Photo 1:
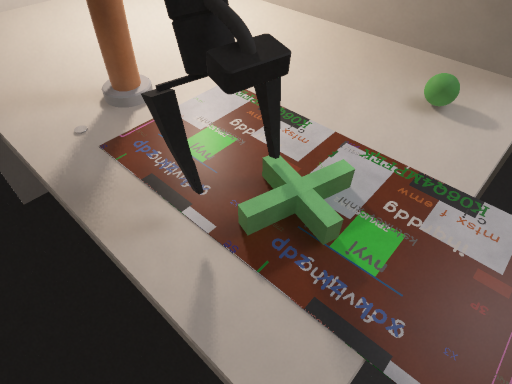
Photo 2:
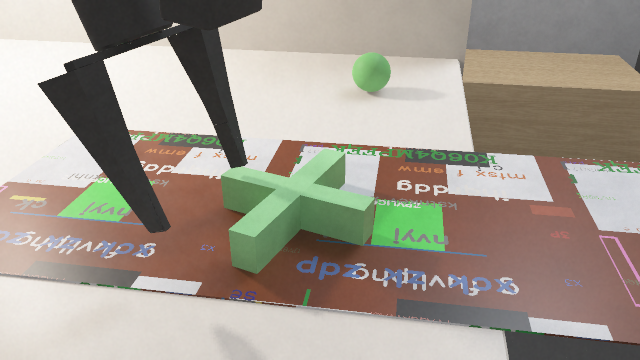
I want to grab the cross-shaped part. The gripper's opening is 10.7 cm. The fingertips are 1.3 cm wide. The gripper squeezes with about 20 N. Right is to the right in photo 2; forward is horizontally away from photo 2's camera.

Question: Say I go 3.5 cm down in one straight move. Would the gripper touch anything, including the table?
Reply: Yes
